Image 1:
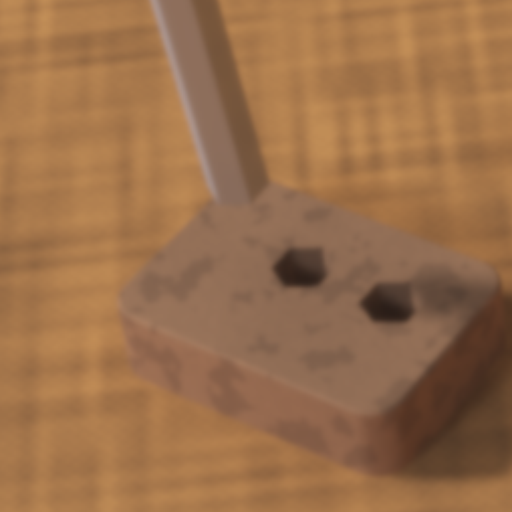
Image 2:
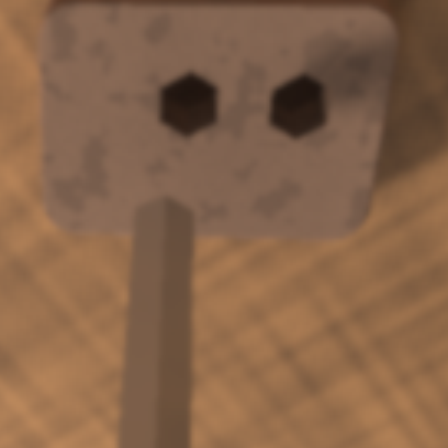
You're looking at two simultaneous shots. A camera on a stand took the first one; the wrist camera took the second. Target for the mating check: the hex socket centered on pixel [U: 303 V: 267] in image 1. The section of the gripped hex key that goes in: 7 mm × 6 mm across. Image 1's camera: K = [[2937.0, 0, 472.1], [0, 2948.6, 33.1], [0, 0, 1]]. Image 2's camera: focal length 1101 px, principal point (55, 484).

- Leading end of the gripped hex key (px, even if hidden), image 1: (239, 186)
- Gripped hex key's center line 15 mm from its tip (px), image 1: (211, 92)
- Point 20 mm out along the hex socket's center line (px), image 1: (284, 132)
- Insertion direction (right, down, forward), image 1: [0.07, 0.78, 0.62]
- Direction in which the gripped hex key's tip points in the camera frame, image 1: [0.14, 0.70, 0.70]
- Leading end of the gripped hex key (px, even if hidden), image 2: (163, 221)
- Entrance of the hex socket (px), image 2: (189, 105)
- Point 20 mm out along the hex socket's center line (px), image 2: (189, 184)
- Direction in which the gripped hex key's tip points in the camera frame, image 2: [0.09, -0.74, 0.67]
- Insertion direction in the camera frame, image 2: [0.09, -0.64, 0.76]
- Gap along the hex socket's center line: 15.8 mm
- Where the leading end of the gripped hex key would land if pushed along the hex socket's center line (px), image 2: (165, 157)
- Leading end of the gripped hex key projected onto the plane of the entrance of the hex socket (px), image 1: (256, 292)
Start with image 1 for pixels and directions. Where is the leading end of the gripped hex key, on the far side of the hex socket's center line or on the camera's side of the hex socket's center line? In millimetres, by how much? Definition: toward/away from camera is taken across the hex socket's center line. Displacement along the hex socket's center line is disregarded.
3.0 mm to the camera's side
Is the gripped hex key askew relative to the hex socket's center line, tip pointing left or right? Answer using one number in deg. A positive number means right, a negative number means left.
5
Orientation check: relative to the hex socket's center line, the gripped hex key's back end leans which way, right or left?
Left
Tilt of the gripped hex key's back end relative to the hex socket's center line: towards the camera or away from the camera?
Towards
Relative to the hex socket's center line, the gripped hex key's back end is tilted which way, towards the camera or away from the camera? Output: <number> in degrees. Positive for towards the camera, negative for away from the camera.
6
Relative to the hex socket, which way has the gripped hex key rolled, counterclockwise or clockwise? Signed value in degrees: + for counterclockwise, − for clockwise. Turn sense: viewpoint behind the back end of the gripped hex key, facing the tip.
-2
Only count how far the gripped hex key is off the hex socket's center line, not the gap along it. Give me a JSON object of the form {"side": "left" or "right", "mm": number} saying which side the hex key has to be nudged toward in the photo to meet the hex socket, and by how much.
{"side": "right", "mm": 5.7}
